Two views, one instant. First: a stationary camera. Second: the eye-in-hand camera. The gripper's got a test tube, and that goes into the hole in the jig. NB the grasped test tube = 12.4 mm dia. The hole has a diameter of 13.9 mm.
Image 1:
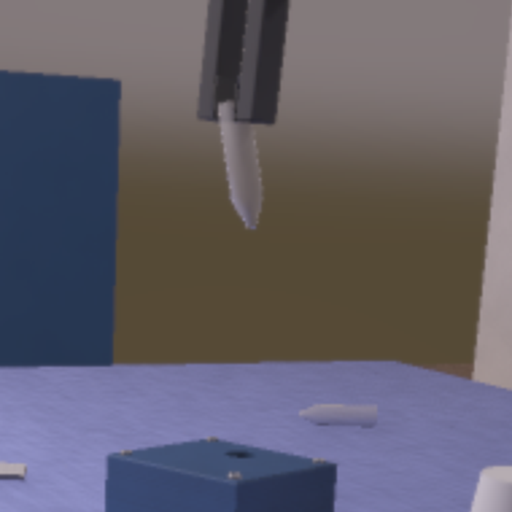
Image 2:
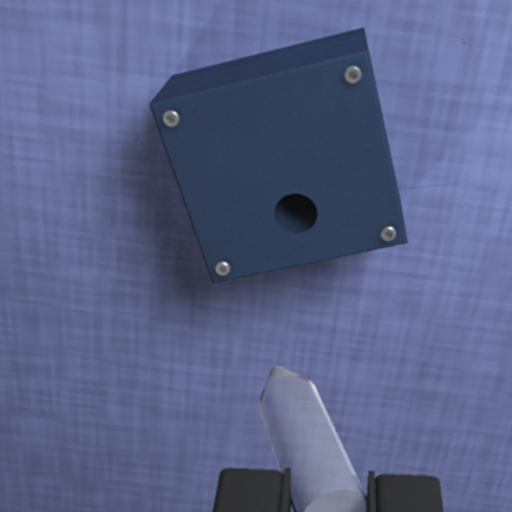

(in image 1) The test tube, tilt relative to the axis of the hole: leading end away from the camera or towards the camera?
towards
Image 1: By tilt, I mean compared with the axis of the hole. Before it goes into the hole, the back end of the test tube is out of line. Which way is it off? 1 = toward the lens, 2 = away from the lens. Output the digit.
2
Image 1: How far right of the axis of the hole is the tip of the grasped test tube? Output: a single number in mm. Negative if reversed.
-1.3
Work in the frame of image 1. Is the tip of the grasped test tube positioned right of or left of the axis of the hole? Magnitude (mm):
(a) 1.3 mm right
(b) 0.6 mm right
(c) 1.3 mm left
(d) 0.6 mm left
c
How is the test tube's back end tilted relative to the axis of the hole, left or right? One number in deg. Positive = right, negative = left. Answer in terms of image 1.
-12
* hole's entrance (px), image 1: [242, 454]
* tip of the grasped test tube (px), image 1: [251, 227]
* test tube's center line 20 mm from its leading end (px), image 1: [243, 174]
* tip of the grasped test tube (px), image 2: [276, 372]
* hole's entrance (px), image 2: [295, 213]
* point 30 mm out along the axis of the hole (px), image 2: [290, 256]
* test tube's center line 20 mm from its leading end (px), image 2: [298, 426]
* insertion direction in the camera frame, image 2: [0.04, -0.48, 0.88]
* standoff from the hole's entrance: 87.8 mm
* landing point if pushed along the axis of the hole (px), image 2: [297, 210]
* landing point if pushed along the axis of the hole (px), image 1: [238, 454]
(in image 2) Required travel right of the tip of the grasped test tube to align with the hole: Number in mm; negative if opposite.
-0.5
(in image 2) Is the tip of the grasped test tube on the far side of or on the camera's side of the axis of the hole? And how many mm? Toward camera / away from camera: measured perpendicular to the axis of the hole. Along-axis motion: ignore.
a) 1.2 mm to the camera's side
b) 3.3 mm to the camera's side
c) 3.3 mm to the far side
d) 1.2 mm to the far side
a
